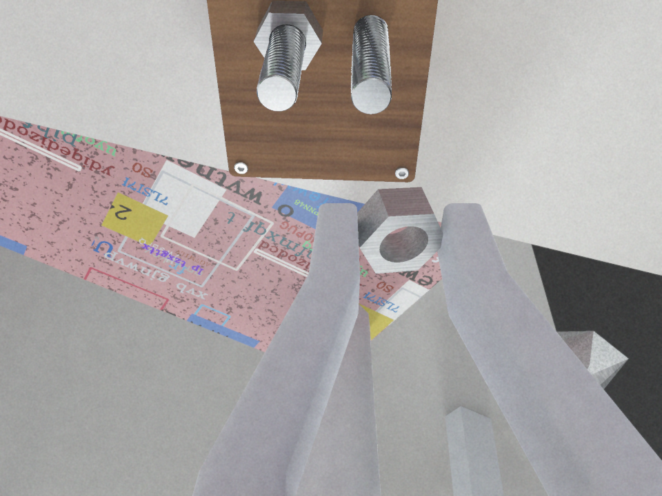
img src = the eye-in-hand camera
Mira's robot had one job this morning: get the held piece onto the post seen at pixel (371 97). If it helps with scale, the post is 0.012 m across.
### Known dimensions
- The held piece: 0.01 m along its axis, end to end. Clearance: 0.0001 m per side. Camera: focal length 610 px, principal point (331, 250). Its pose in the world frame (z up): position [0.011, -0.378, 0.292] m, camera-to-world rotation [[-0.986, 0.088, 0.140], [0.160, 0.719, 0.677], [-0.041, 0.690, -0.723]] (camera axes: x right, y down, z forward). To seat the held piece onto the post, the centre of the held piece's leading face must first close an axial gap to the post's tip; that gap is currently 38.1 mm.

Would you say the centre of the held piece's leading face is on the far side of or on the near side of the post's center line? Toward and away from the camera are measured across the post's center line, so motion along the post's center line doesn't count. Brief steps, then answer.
Leading end at (392, 216), post at (371, 97)
Gap along the axis ≈ 38.1 mm
Pushed straight on, it lands at (388, 133)
Its miss has a component of 37.5 px to the far side
Scale that way ≈ 3.0 px/mm
Offset = 37.5 / 3.0 = 12.5 mm
Answer: far side
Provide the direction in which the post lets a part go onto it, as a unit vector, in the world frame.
[0.00, 0.00, -1.00]
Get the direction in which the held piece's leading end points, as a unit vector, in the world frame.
[0.23, -0.07, -0.97]
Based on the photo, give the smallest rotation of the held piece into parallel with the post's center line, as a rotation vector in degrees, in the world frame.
[4, 13, 0]
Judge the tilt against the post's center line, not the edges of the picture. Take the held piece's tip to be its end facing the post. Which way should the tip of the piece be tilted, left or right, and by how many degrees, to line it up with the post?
Right, 13 degrees
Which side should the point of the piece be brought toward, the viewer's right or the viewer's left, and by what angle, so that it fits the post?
The viewer's right, 13°
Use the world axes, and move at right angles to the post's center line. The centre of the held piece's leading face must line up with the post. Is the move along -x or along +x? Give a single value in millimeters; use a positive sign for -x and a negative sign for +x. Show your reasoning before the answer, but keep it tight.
Move right ≈ -4.7 mm, along [-1.00, 0.08, 0.00]
Move to the far side ≈ -12.5 mm, along [0.08, 1.00, 0.00]
x: -4.7 × -1.0 + -12.5 × 0.08 = 3.7 mm
Answer: -3.7
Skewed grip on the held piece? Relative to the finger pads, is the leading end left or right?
left
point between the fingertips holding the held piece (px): (398, 229)
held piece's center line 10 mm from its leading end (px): (403, 244)
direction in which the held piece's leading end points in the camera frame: [-0.20, -0.70, 0.68]
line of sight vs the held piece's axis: 46°
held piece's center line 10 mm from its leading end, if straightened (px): (394, 243)
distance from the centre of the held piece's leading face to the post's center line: 13.4 mm
